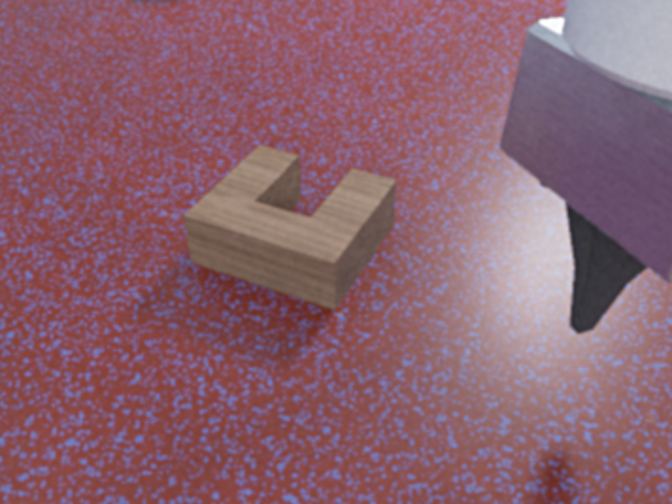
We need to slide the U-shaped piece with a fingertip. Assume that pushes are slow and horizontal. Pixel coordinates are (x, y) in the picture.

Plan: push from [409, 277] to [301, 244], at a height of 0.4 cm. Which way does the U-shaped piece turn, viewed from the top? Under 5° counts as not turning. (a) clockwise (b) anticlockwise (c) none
c
